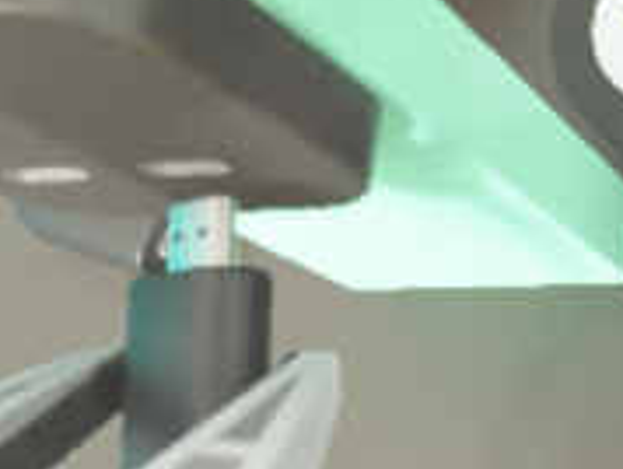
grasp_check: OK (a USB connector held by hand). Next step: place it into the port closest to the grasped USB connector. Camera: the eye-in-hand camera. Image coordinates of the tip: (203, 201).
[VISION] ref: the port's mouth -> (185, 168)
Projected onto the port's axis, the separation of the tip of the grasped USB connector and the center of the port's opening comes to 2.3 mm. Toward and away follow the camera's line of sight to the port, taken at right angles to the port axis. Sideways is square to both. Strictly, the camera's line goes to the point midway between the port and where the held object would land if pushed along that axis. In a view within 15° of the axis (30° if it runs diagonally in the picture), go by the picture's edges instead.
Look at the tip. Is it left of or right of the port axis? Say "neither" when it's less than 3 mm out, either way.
neither

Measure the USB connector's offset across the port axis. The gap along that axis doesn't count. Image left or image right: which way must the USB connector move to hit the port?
Image left

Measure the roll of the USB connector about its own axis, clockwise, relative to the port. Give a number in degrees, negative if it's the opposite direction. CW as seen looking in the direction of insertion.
-18.7

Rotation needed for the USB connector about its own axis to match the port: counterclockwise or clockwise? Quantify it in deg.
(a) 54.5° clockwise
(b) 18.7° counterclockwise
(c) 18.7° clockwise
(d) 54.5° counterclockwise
c

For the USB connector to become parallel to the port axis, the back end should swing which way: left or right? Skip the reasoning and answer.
Left

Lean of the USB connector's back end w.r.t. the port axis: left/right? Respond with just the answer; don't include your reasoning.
Right

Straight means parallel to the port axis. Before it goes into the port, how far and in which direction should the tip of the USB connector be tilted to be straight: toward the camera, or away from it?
5.2° away from the camera

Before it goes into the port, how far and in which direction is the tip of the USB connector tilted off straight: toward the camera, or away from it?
5.2° toward the camera

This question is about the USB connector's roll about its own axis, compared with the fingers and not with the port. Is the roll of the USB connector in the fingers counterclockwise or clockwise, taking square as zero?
Counterclockwise

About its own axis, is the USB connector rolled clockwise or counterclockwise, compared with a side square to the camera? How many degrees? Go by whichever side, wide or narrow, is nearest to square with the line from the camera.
Clockwise, 34.3°

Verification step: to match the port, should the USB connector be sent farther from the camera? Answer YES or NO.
NO
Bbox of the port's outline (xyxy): [140, 161, 229, 175]
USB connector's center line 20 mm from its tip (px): (195, 415)
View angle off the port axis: 72.7°
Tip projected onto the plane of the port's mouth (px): (208, 178)
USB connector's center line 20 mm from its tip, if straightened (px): (159, 412)
